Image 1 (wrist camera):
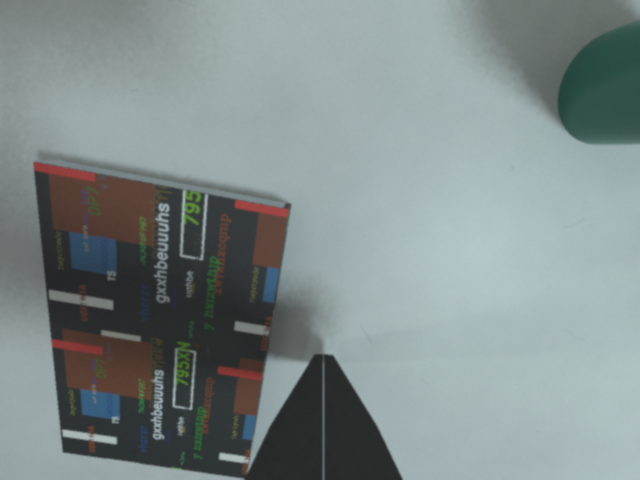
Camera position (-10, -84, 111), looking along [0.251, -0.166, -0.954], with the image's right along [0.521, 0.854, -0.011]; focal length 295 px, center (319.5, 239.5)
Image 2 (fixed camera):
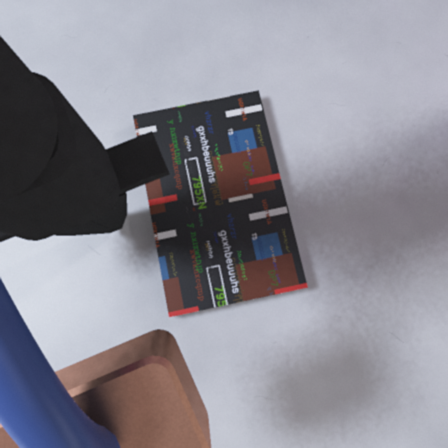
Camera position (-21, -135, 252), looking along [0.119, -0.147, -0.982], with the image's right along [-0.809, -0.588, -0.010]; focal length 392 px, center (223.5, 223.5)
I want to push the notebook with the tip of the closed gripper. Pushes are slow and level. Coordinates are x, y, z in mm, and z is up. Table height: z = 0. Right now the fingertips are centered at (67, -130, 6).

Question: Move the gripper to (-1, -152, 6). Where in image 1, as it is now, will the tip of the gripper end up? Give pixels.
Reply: (186, 262)

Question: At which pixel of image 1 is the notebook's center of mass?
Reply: (165, 340)

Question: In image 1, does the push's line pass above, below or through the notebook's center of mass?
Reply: Above it

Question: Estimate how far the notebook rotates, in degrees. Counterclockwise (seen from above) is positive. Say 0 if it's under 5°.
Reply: 29
